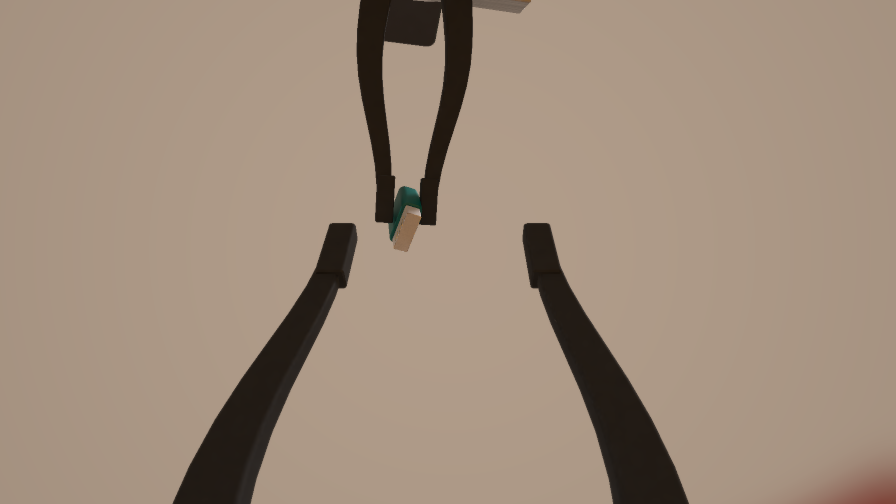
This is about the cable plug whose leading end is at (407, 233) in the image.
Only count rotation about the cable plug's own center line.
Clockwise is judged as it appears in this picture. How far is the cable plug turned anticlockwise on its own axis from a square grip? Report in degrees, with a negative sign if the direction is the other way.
-14.1
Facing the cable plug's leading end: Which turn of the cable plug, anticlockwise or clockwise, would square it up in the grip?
anticlockwise
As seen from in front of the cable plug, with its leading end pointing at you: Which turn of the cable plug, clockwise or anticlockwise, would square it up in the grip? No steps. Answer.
anticlockwise
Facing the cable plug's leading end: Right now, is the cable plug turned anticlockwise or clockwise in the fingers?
clockwise
